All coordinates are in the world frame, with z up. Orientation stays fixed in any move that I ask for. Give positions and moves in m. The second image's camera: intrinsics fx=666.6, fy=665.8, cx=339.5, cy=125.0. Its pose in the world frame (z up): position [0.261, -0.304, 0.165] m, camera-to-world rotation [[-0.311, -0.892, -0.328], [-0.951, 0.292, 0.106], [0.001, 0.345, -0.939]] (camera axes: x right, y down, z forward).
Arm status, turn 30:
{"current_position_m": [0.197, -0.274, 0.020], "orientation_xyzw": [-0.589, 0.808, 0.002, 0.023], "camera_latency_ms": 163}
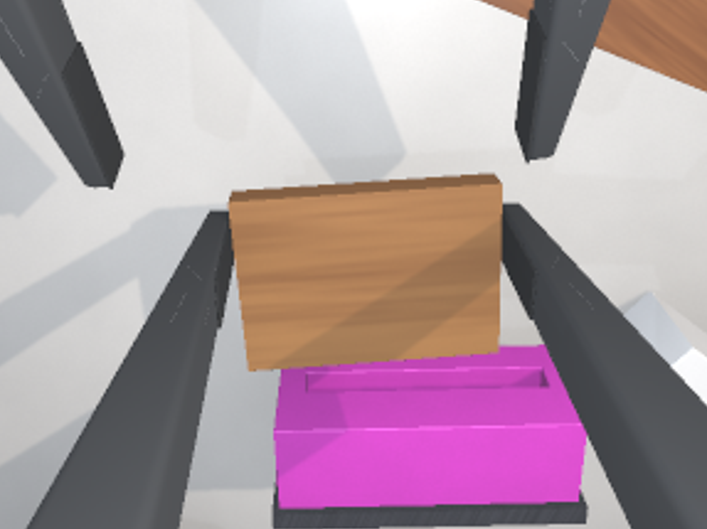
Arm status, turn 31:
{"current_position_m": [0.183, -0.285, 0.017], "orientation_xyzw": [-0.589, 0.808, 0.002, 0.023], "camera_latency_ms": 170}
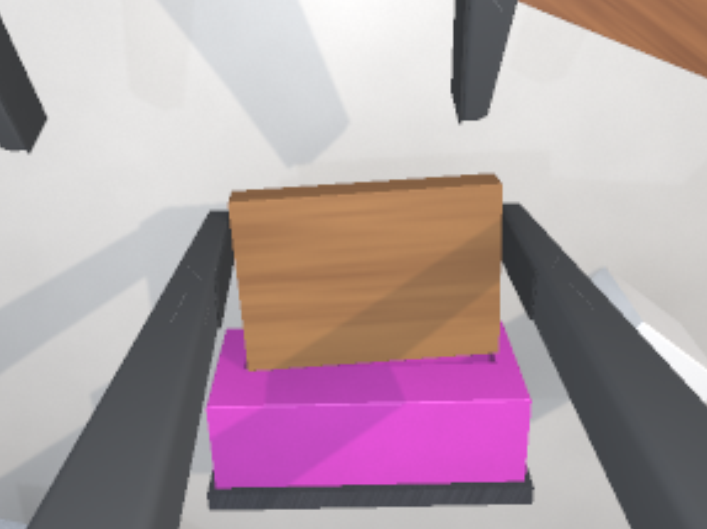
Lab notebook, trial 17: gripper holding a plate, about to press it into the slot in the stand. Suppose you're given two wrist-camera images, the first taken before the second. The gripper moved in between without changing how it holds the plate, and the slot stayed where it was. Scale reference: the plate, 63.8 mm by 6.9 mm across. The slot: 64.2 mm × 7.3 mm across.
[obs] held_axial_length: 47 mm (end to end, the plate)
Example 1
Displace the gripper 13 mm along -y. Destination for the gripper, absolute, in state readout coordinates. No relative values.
[0.183, -0.298, 0.017]
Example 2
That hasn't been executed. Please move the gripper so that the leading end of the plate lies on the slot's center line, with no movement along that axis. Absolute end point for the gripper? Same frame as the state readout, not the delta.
[0.183, -0.284, 0.016]
